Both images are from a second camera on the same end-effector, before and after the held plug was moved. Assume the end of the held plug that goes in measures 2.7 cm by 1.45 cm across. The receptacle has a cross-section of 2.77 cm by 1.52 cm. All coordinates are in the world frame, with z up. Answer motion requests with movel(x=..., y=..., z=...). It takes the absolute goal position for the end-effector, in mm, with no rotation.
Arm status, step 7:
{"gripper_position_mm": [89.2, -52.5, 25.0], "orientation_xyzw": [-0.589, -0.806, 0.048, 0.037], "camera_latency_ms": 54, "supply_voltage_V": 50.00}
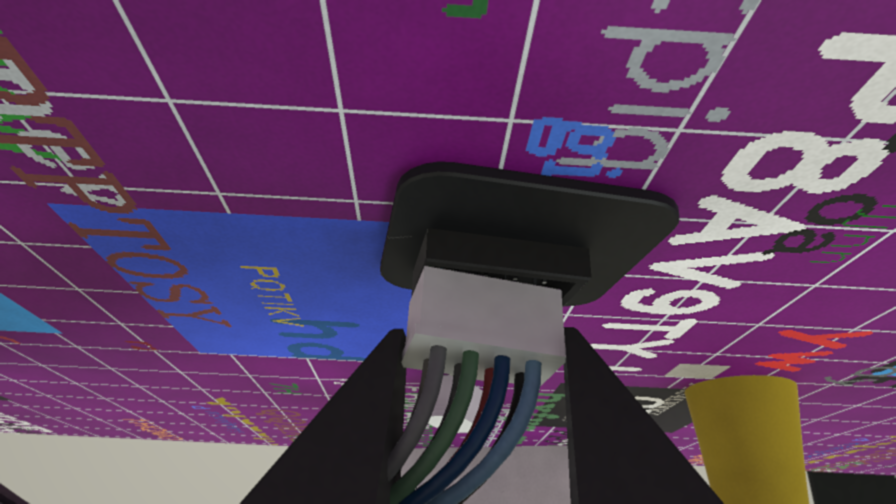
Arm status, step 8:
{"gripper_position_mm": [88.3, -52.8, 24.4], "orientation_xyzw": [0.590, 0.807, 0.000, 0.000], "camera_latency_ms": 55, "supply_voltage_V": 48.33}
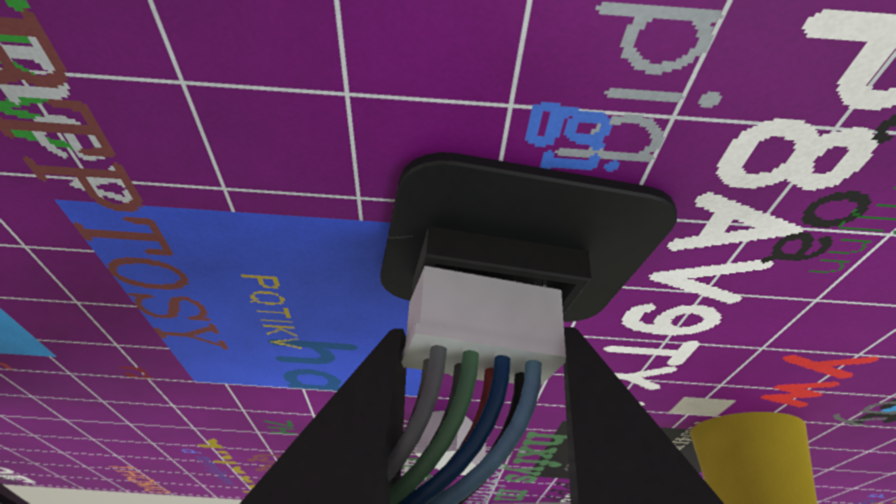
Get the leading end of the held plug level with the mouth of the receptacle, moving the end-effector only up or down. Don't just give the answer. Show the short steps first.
Now at [88.3, -52.8, 24.4]
Move by [0.0, 0.0, -0.9]
x: 88.3 + 0.0 = 88.3
y: -52.8 + 0.0 = -52.8
z: 24.4 - 0.9 = 23.5
Answer: movel(x=88.3, y=-52.8, z=23.5)

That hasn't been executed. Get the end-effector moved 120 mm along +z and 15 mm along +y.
movel(x=88.3, y=-37.8, z=144.4)
